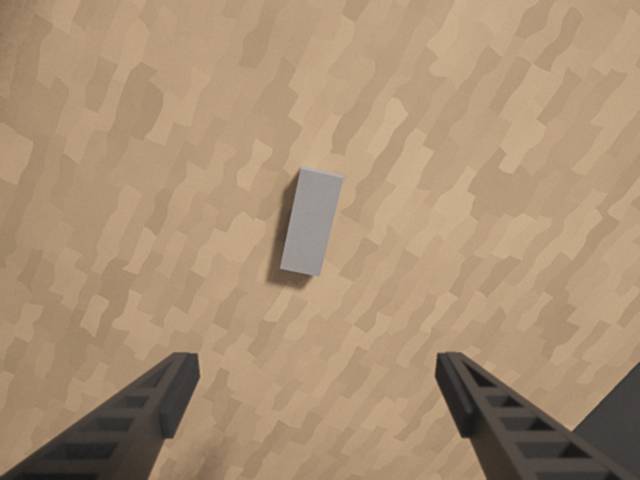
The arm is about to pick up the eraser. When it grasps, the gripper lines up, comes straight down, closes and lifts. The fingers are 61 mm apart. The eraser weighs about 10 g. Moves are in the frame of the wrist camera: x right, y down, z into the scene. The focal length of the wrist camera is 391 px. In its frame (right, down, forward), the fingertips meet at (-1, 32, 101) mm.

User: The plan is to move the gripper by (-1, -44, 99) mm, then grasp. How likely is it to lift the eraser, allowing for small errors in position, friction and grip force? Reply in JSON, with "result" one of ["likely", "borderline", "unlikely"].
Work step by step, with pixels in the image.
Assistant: Open fingertips: (256, 216) and (375, 216)
Their height above the table: 6 mm
Way in: clear.
The fingers overlap it by 5 mm from their tips.
Width at the pads: 23 mm
Once gripped, the pads press on it about 10° from head-on.
Weight: about 10 g
Center of mass: (310, 221), 3 mm horizontally from the middle of where it's gripped
The pads can hold that.
Answer: {"result": "likely"}
